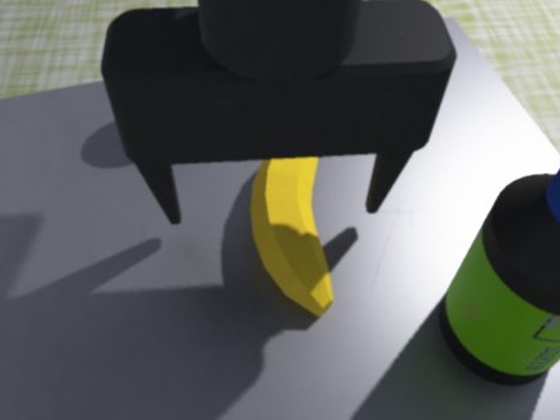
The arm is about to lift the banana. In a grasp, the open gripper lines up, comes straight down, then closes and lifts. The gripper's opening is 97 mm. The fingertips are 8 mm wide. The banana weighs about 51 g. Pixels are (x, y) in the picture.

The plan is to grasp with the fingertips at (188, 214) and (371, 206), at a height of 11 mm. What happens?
It's held firmly, and lifts cleanly.
